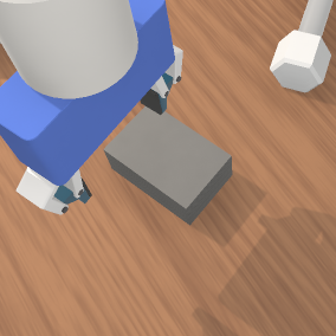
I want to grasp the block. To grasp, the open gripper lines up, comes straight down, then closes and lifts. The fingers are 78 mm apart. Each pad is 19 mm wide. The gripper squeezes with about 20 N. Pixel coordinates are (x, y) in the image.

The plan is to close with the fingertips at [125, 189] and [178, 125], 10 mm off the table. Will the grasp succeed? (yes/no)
yes
